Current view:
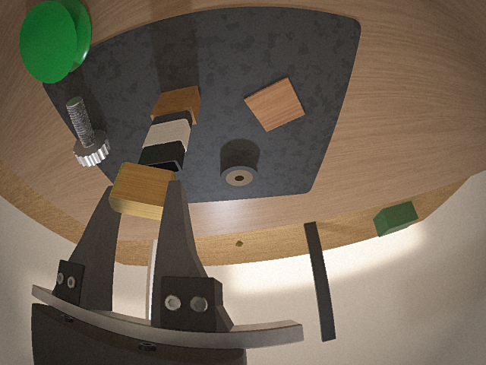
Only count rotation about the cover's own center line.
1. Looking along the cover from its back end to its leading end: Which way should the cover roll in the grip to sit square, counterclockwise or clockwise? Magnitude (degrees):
Counterclockwise, 24°
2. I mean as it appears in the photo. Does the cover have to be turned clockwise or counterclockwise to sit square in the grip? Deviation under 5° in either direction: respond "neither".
Counterclockwise
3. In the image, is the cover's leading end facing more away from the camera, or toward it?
Away
